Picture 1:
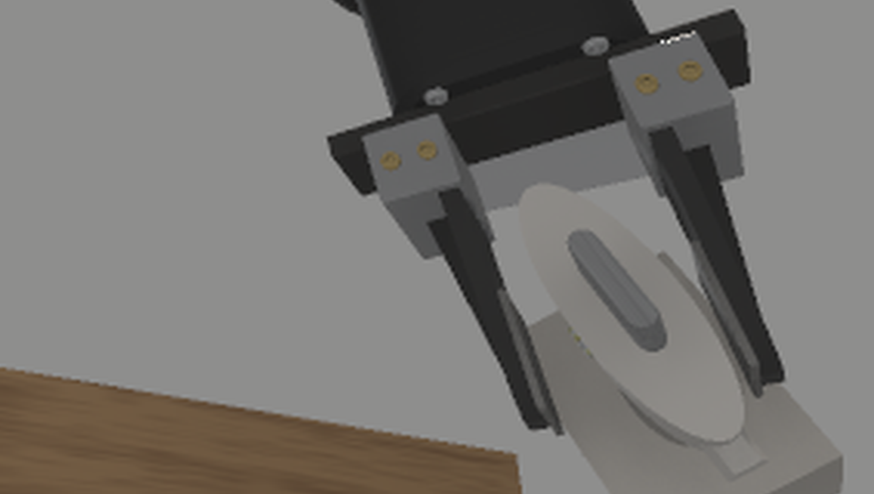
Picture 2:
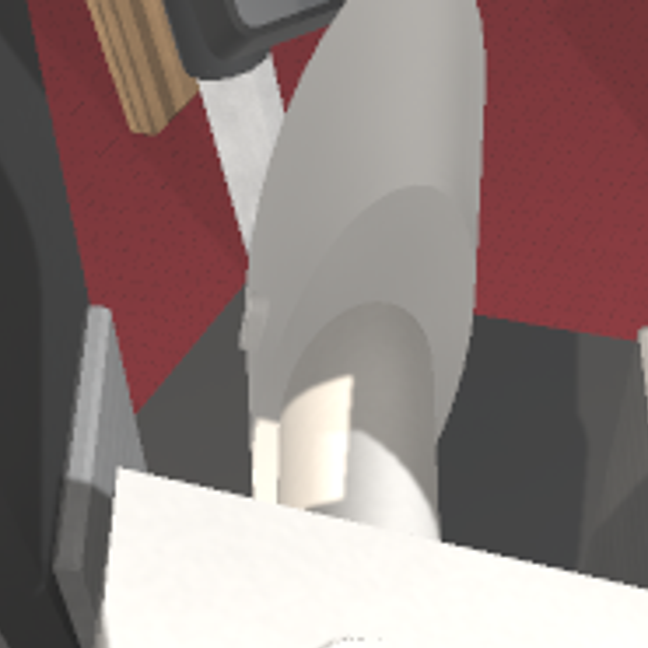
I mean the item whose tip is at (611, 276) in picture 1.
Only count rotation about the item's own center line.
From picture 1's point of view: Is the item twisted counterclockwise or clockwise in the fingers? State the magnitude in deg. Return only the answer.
16° counterclockwise
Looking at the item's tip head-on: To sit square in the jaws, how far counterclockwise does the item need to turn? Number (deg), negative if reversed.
-16
